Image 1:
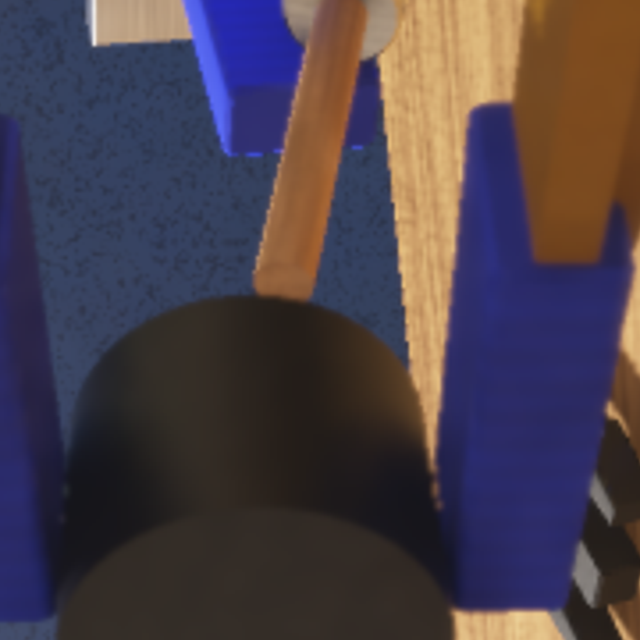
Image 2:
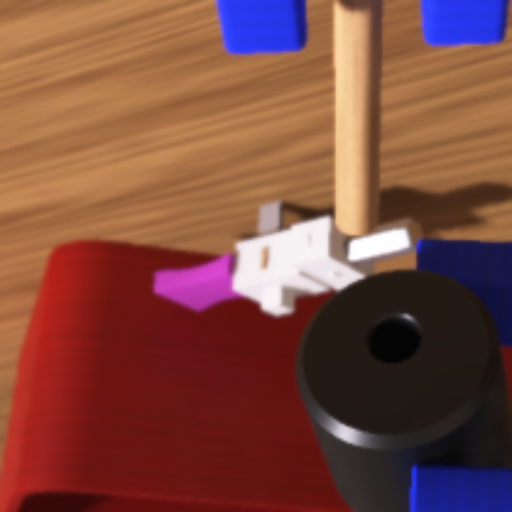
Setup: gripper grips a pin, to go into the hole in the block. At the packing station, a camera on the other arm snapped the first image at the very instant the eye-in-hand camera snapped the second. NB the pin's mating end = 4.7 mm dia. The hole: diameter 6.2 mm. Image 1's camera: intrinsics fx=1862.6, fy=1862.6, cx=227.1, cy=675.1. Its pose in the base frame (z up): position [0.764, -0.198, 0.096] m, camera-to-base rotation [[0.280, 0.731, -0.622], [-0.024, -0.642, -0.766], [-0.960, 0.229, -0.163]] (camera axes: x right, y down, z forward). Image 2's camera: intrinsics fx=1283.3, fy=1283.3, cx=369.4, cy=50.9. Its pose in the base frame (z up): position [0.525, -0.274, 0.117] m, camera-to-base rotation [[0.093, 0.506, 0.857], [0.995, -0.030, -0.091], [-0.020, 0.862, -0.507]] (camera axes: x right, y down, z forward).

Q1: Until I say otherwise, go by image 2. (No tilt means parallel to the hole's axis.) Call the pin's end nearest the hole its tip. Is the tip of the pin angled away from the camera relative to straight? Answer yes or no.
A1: no

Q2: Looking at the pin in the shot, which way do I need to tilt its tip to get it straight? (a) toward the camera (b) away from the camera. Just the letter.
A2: b

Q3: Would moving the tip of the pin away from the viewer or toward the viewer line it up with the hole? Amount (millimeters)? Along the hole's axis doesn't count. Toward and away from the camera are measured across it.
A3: toward, 1.9 mm

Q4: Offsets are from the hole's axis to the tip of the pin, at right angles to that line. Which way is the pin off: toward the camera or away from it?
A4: Away from the camera, 1.9 mm.

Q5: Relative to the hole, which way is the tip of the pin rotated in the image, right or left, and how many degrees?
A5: Left, 12.1 degrees

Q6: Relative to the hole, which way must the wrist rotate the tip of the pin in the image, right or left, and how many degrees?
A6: Right, 12.1 degrees
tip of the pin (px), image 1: (283,283)
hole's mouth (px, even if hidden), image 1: (269,435)
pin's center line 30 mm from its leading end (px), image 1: (335,42)
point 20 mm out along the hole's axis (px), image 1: (261,273)
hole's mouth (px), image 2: (394,337)
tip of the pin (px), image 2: (357,221)
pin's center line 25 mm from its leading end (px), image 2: (358,26)
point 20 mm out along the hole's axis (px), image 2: (365,233)
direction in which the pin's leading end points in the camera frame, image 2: [-0.01, 0.83, 0.55]
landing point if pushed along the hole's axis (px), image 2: (386,325)
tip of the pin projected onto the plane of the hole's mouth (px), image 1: (294,446)
